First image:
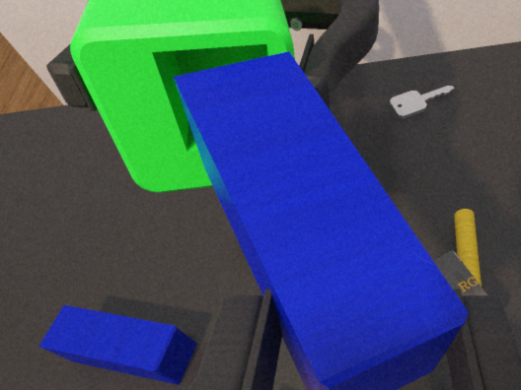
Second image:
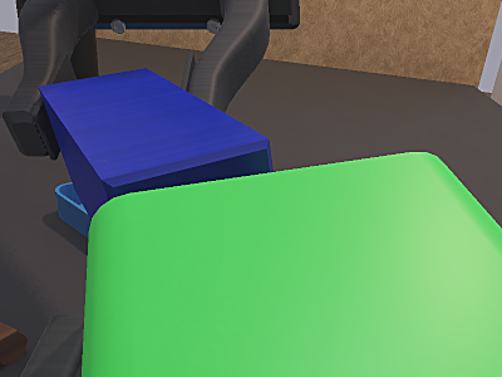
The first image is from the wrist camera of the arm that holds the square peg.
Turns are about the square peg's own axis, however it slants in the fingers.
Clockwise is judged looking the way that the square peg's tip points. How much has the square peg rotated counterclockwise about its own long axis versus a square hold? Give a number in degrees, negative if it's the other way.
-4.6
